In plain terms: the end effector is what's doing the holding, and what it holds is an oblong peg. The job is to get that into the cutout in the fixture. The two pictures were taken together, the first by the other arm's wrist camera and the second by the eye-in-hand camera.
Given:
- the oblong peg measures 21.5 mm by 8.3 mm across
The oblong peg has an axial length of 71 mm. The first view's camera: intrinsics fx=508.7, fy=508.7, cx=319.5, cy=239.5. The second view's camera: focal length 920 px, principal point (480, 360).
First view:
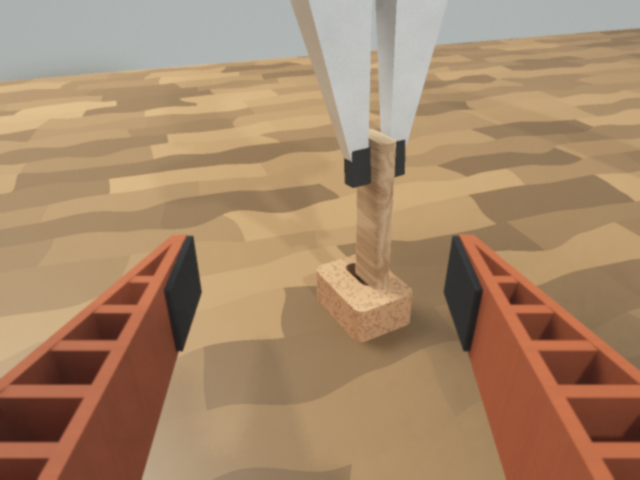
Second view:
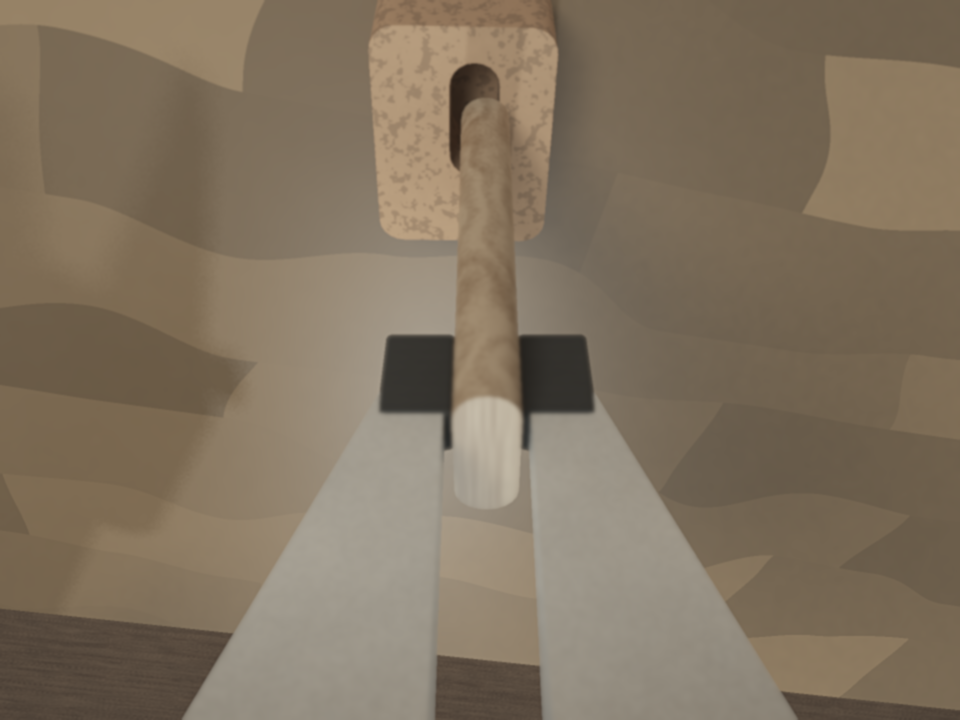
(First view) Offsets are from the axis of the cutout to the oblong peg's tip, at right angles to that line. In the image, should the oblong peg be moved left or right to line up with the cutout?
Left

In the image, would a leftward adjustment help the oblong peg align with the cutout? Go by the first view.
Yes

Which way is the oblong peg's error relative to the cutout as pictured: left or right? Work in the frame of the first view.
Right

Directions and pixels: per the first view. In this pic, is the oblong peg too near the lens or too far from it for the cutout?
Too near
